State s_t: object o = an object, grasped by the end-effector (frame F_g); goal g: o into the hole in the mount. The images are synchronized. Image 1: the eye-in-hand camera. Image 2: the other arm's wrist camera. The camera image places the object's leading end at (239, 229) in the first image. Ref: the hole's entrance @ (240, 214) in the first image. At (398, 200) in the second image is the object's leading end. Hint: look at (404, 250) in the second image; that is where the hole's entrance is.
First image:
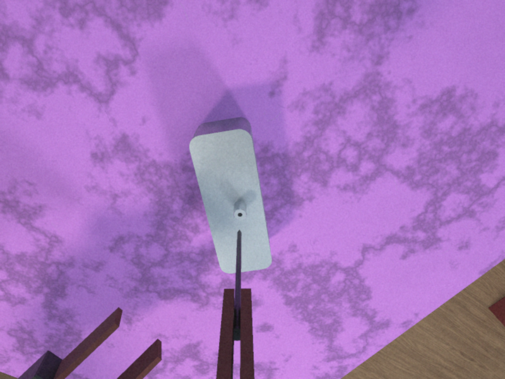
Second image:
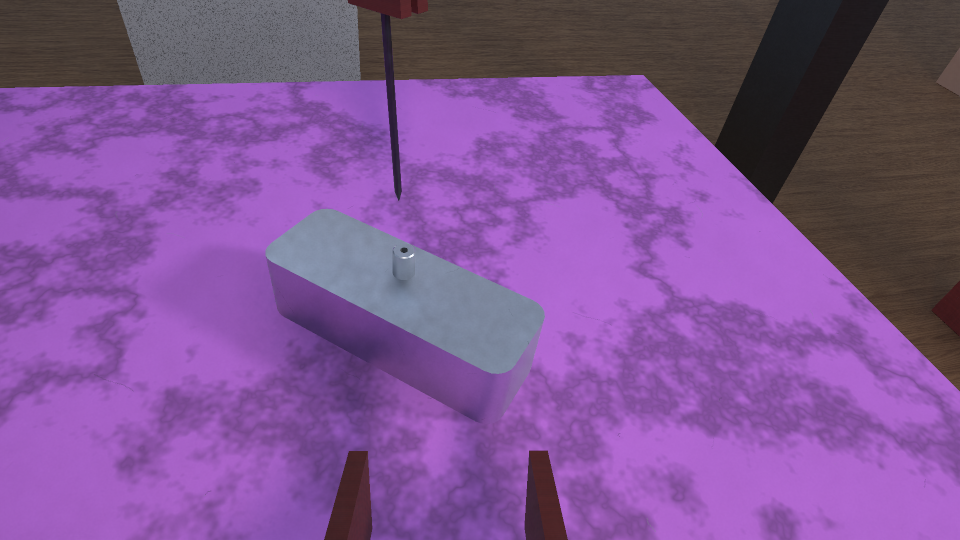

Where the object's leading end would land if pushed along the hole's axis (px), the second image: (398, 246)
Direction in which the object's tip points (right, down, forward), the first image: [-0.03, -0.36, 0.93]
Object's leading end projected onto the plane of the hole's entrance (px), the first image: (239, 211)
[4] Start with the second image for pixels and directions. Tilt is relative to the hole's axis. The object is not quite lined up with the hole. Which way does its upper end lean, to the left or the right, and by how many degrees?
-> To the left, 4°
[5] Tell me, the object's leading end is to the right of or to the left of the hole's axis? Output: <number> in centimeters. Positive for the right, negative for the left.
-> -0.2
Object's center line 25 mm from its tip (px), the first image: (238, 254)
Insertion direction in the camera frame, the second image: [-0.10, 0.72, 0.69]
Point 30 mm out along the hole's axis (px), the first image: (239, 242)
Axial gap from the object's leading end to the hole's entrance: 2.1 cm
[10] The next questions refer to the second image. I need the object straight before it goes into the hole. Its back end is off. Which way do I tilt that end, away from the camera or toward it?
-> Toward the camera.
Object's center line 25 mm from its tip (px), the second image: (393, 133)
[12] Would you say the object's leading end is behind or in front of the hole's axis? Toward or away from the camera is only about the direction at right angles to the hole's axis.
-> Behind
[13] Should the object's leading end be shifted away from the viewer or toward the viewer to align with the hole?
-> Toward
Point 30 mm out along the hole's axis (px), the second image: (404, 182)
